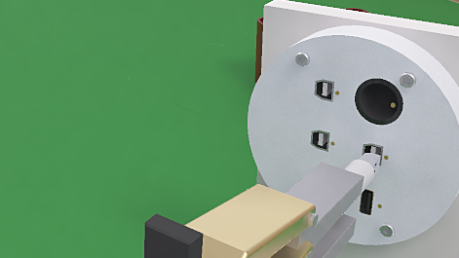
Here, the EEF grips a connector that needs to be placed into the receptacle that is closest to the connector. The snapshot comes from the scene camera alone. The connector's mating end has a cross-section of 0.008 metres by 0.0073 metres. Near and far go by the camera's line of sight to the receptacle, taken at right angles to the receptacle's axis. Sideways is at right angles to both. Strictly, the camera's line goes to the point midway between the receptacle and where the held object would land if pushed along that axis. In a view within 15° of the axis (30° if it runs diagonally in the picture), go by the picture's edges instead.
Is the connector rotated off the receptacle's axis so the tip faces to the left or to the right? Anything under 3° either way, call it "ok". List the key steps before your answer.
Tip at (371, 160)
10 mm back along its center line: (363, 169)
If it were straight, that would be at (363, 169)
The difference has a component of 0.0 px to the right
At about 2.32 px/mm, that's 0.0 / 2.32 = 0.0 mm
Its tail end leans asin(0.0 / 10) = 0° that way
=> ok
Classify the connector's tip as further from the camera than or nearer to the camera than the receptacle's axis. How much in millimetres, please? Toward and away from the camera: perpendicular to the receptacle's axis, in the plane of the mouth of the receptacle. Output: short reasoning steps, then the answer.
Tip at (371, 160), receptacle at (372, 153)
Gap along the axis ≈ 4.2 mm
Pushed straight in, it lands at (375, 157)
Its miss has a component of 0.7 px further from the camera
Scale that way ≈ 1.89 px/mm
Offset = 0.7 / 1.89 = 0.4 mm
=> 0.4 mm further
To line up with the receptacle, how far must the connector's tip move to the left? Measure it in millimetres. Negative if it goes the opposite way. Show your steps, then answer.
Tip at (371, 160), receptacle at (372, 153)
Gap along the axis ≈ 4.2 mm
Pushed straight in, it lands at (375, 157)
Its miss has a component of 4.5 px to the right
Scale that way ≈ 2.25 px/mm
Offset = 4.5 / 2.25 = 2.0 mm
=> 2.0
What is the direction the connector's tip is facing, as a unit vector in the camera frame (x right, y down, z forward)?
[0.57, -0.37, 0.74]
